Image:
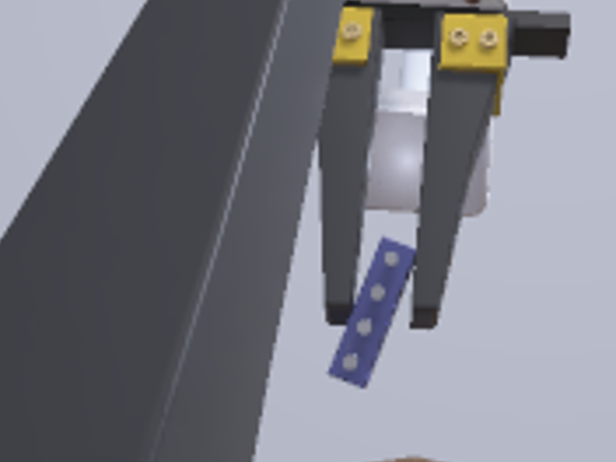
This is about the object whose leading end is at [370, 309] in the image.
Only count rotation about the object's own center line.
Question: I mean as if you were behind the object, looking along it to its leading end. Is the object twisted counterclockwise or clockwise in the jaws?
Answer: Counterclockwise

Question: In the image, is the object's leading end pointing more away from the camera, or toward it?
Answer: Toward

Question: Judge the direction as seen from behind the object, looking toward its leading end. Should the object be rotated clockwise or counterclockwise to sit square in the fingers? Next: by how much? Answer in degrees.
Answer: Clockwise, 18°

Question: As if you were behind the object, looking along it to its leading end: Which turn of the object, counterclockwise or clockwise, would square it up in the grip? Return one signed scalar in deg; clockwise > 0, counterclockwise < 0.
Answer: 18
